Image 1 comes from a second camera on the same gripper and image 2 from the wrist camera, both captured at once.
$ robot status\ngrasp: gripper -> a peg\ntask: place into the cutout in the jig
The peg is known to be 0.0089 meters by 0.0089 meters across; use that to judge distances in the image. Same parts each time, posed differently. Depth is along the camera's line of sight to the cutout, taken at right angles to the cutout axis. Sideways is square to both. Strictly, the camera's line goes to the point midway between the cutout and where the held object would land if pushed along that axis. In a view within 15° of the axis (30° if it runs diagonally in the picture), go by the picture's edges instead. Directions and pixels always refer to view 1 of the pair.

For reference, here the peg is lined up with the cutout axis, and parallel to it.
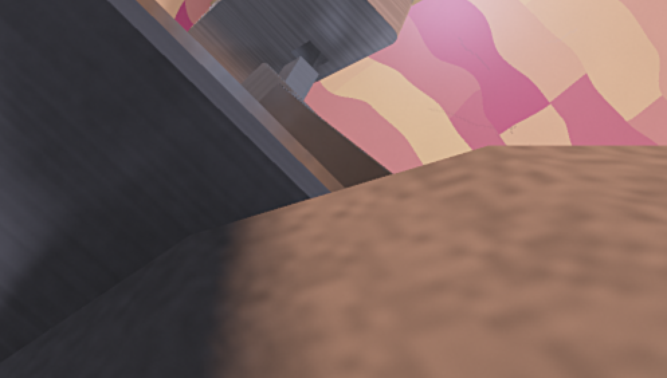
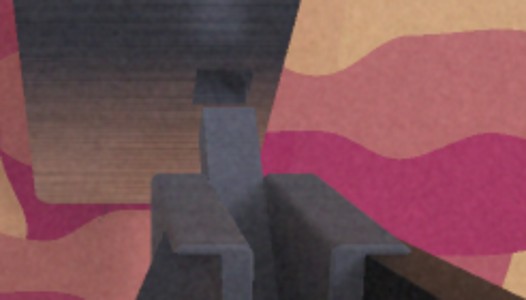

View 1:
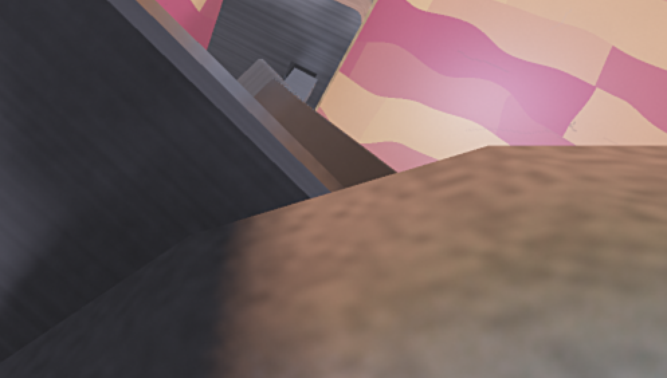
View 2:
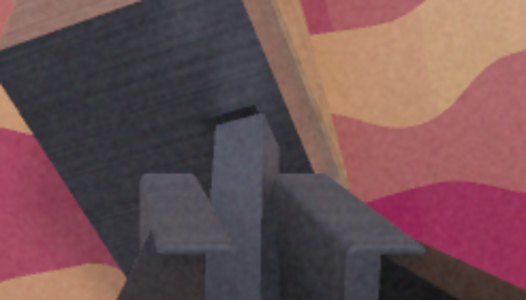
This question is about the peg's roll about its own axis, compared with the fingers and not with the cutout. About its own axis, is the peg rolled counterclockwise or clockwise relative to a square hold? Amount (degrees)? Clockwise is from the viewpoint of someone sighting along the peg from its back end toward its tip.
Counterclockwise, 26 degrees
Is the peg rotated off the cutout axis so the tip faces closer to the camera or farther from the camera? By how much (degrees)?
Closer, 3 degrees
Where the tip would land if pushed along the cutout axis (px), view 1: (302, 82)
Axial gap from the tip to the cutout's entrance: 1.1 mm

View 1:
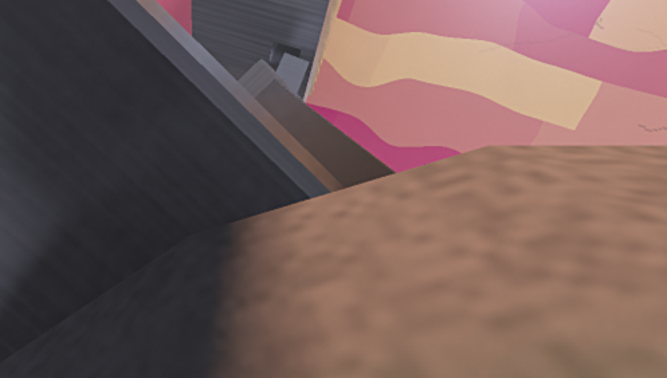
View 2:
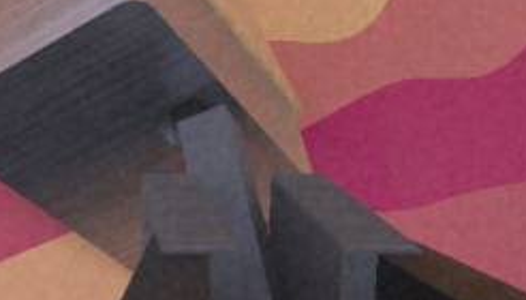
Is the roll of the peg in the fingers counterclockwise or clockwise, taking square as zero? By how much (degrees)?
Counterclockwise, 28 degrees
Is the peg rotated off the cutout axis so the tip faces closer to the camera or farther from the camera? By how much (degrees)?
0 degrees
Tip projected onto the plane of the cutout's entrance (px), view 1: (295, 60)
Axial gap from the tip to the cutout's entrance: 2.9 mm

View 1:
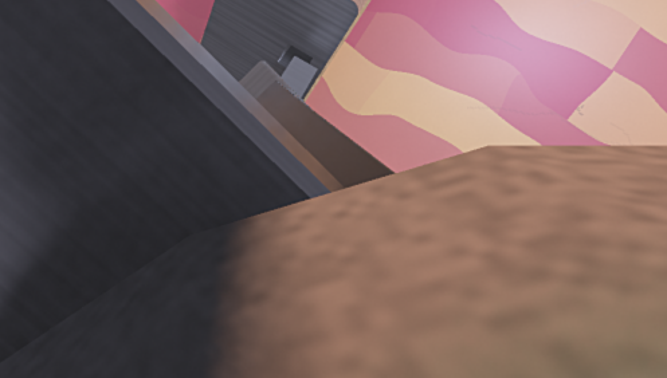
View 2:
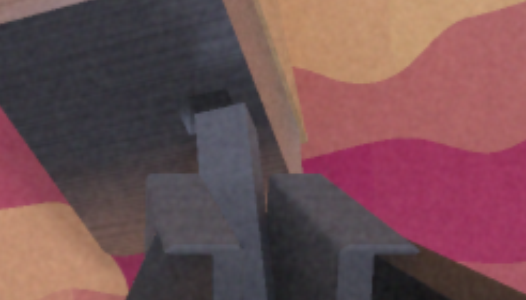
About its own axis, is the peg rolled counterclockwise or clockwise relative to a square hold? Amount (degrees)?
Counterclockwise, 22 degrees
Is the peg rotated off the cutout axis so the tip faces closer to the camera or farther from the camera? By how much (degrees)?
Closer, 6 degrees
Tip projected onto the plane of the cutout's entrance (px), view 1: (306, 62)
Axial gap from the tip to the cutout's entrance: 5.1 mm
